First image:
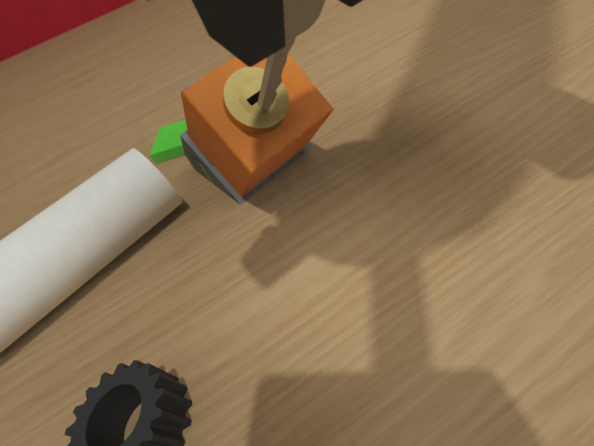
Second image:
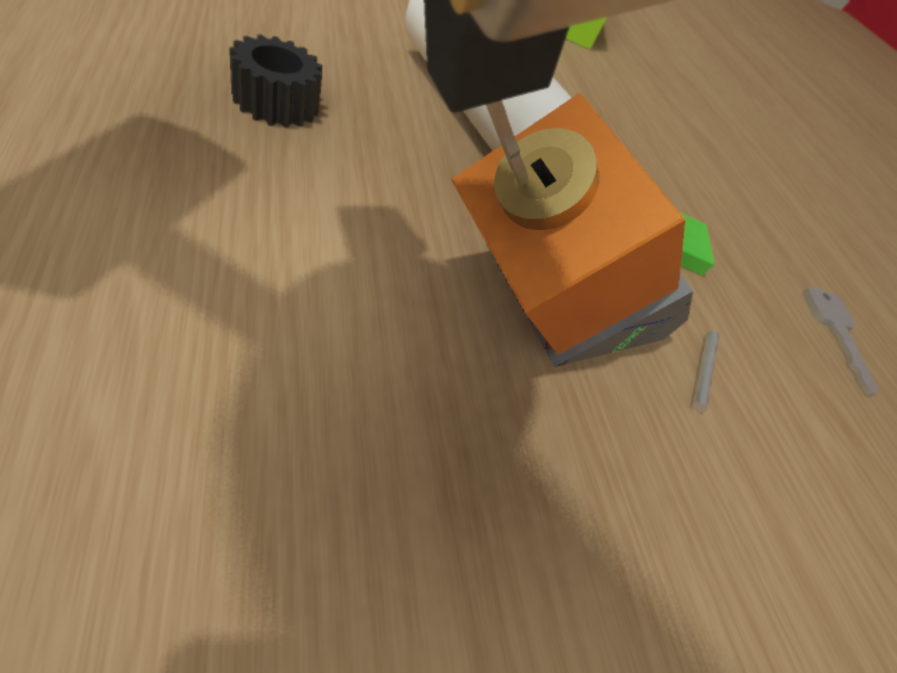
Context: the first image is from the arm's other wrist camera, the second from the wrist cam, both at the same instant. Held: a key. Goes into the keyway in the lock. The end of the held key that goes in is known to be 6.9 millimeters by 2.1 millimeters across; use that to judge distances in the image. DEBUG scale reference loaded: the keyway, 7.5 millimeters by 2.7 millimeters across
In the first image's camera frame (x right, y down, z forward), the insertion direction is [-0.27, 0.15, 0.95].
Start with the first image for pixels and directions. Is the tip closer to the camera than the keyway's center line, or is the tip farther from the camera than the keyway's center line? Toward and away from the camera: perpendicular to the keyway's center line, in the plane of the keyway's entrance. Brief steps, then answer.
The first image: tip at (266, 106), keyway at (257, 97)
The second image: tip at (522, 180), keyway at (543, 172)
Let g be the gap along the axis, d the offset away from the first image's camera, and s the offset to the right in the first image
s ≈ 3.6 mm
In the first image it looks -1.8 mm out along the axis: 0.51 g + 0.86 d - 0.03 s = -1.8
In the second image it looks 0.3 mm out along the axis: 0.6 g - 0.57 d - 0.56 s = 0.3
Solving: g = 1.3 mm, d = -2.7 mm
Answer: closer

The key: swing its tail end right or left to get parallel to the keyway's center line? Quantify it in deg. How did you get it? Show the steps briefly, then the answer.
Tip at (266, 106)
30 mm back along its center line: (283, 41)
If it were straight, that would be at (286, 45)
The difference has a component of 4.2 px left
At about 4.21 px/mm, that's 4.2 / 4.21 = 1.0 mm
Its tail end leans asin(1.0 / 30) = 2° that way, so its tip points right
Answer: right, 2 deg

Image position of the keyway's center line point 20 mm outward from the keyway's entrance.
(267, 59)

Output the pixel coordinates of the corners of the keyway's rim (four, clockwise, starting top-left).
(246, 99), (262, 88), (268, 94), (251, 106)

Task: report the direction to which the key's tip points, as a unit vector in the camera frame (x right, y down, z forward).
[-0.24, 0.18, 0.95]

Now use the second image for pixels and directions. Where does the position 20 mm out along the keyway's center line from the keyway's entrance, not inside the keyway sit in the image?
(519, 107)

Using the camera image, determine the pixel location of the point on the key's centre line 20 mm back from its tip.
(498, 114)

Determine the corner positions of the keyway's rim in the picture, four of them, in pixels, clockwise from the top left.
(529, 164), (540, 157), (556, 180), (545, 188)

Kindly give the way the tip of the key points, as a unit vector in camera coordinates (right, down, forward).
[0.35, 0.30, 0.89]

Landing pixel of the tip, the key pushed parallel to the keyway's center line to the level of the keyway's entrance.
(524, 183)

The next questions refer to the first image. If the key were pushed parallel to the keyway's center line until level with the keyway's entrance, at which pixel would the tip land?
(265, 108)
